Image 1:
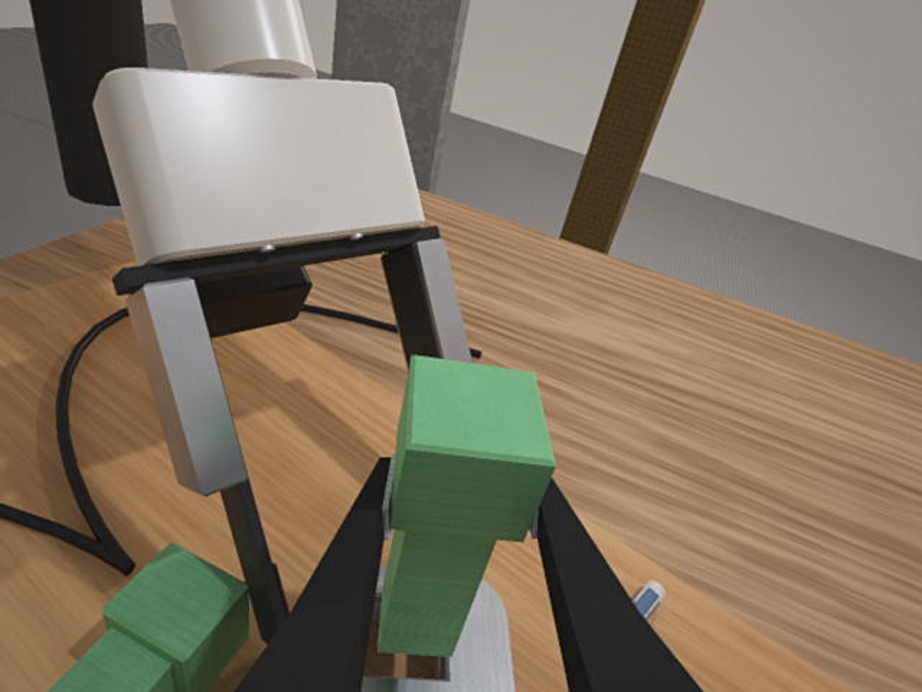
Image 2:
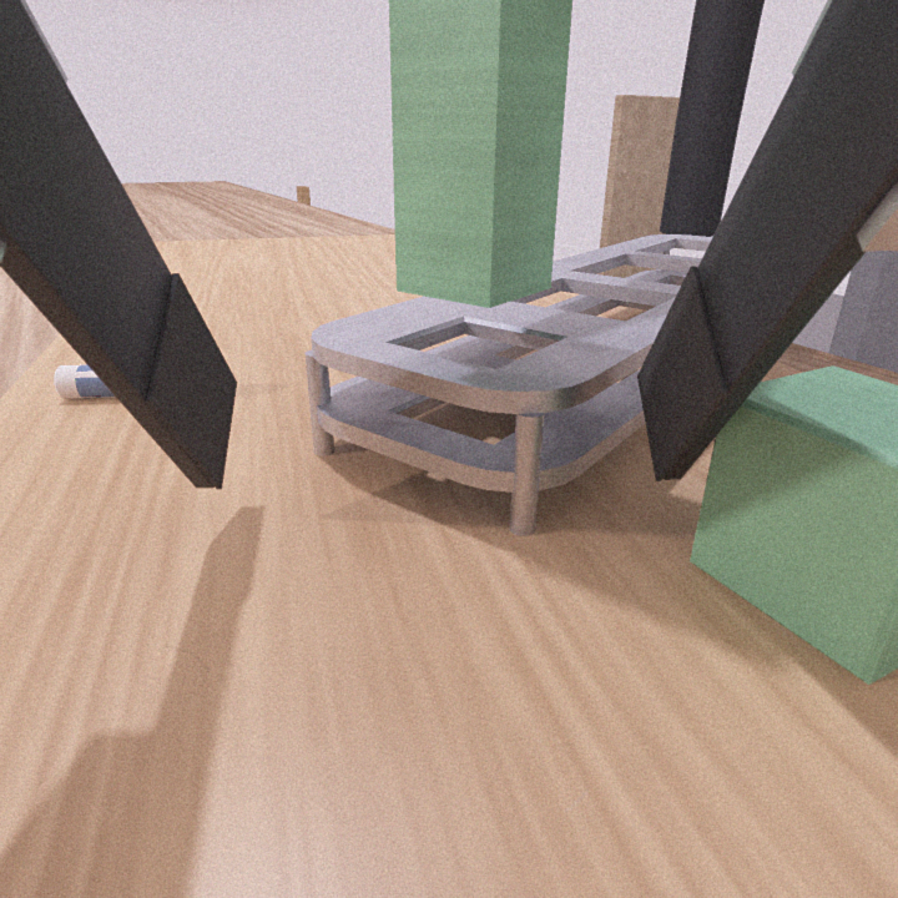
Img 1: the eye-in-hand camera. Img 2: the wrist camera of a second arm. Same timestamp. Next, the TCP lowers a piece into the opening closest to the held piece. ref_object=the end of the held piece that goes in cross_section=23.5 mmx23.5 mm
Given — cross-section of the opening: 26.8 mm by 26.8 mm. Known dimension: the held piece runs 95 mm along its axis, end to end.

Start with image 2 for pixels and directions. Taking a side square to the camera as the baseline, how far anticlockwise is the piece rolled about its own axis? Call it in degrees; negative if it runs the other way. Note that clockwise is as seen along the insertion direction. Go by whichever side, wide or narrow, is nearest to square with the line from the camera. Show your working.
Across its lower end, its midline runs from [431, 282] to [522, 297]
Square to the camera, that would run from [419, 288] to [530, 290]
So it's rolled about 35° clockwise
Final answer: -35
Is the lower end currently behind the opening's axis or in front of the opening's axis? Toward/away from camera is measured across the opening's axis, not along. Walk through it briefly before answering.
Image 2: lower end at [474, 289], opening at [478, 339]
Image 1: lower end at [416, 618], opening at [407, 634]
Let g be the gap along the axis, d the offset away from image 2's camera, and s the offset to the right in image 2
s ≈ -1.1 mm
In image 2 it looks 10.4 mm out along the axis: 0.96 g + 0.28 d = 10.4
In image 1 it looks 1.3 mm across the axis (right is positive): 0.74 d - 0.67 s = 1.3
Solving: g = 10.6 mm, d = 0.8 mm
Final answer: Behind
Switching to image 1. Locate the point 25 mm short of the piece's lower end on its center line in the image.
[428, 574]
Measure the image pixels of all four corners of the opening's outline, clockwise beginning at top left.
[371, 594], [445, 600], [446, 678], [363, 673]
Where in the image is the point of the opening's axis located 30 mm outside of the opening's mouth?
[421, 584]
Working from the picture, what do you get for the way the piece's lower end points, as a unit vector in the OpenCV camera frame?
[-0.20, 0.80, 0.56]
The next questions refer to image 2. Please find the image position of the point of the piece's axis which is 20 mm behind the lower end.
[477, 188]
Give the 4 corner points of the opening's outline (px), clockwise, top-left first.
[391, 341], [464, 317], [562, 336], [495, 367]
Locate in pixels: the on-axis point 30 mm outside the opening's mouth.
[482, 192]
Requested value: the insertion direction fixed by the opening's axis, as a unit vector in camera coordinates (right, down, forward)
[-0.01, 0.90, 0.43]
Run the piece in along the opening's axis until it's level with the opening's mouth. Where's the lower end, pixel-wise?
[473, 338]
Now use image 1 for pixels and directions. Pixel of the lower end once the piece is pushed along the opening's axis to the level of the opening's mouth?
[411, 634]
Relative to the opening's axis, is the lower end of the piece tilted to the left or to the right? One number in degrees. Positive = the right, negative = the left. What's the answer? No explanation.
0
